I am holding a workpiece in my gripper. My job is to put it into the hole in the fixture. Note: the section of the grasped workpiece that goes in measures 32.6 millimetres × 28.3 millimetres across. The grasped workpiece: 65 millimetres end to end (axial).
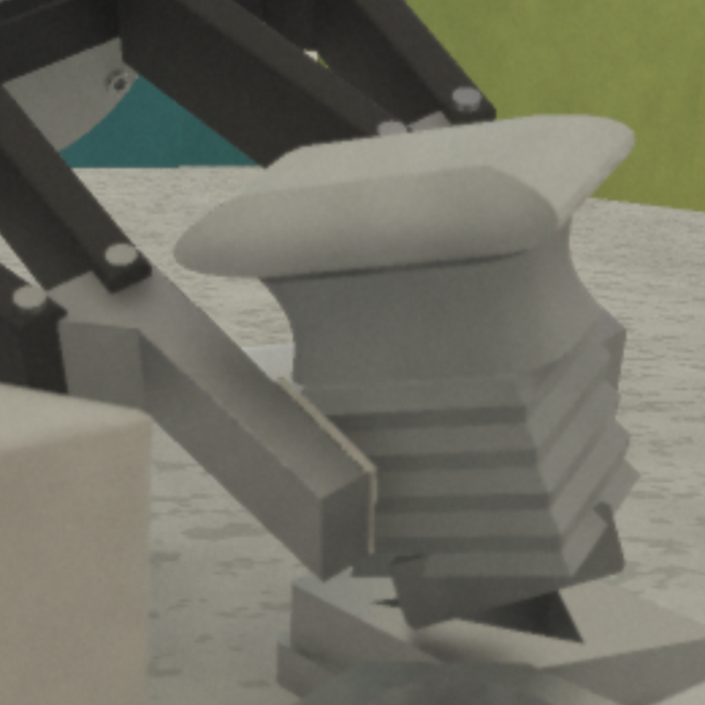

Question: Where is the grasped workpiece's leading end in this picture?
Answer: x=511, y=572

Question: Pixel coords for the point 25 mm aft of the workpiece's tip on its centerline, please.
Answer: x=467, y=424

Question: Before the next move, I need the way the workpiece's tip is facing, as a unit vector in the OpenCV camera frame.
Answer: [0.25, 0.86, 0.44]

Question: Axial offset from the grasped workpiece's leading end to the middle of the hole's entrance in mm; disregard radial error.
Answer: 7.0 mm

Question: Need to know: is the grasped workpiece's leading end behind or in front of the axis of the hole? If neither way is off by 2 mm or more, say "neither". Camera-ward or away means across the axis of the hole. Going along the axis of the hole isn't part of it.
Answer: In front

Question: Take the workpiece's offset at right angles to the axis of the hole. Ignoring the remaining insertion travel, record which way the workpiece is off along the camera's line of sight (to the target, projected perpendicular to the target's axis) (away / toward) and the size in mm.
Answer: Toward, 5.7 mm

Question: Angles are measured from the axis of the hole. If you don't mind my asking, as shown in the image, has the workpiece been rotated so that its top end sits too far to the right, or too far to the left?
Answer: Its top end sits 18° too far to the left.

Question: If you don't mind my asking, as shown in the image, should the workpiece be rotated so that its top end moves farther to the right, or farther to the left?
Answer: Its top end should move 18° farther to the right.

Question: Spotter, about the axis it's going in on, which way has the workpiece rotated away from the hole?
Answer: Counterclockwise

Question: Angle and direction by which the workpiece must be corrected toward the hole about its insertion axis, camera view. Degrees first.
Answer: 29° clockwise

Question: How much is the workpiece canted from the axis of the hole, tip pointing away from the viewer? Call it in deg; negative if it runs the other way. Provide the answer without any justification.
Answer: 14

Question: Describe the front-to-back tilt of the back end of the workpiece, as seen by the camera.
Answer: Leaning toward the camera
